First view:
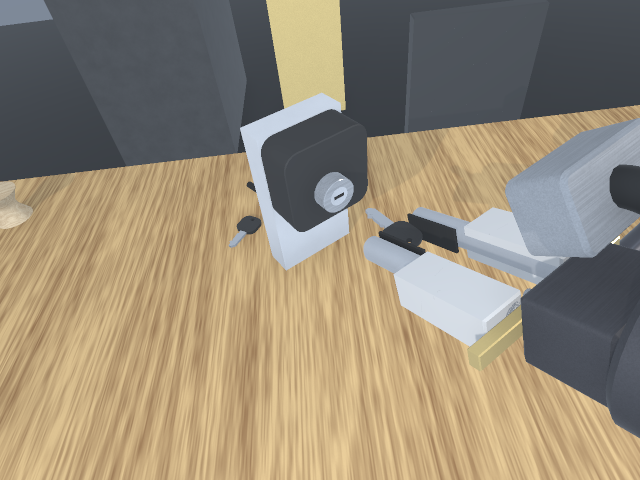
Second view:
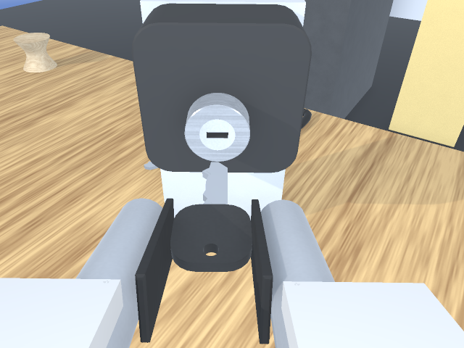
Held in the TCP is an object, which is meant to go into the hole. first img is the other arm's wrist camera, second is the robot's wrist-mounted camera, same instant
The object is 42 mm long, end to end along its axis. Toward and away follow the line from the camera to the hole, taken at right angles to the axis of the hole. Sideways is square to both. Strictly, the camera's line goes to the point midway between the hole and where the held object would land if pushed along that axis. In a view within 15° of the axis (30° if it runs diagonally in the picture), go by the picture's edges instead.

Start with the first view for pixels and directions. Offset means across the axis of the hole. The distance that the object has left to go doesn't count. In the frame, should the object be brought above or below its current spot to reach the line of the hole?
Below
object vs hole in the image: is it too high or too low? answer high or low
high
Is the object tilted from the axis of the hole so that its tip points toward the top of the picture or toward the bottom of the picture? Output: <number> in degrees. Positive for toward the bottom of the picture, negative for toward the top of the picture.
0
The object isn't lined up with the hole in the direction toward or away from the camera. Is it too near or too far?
Too near
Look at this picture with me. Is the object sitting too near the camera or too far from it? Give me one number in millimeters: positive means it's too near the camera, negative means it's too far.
+4.8 mm
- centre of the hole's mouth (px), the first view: (339, 196)
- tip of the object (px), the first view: (366, 210)
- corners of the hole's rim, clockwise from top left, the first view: (334, 197), (344, 191), (344, 195), (334, 200)
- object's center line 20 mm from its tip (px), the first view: (388, 226)
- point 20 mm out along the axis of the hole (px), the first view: (357, 210)
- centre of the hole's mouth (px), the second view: (217, 135)
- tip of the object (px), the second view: (214, 165)
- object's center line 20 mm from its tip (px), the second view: (213, 206)
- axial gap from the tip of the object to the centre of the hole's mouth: 29.0 mm
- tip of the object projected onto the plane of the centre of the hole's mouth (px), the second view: (217, 122)
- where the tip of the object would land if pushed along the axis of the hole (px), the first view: (338, 189)
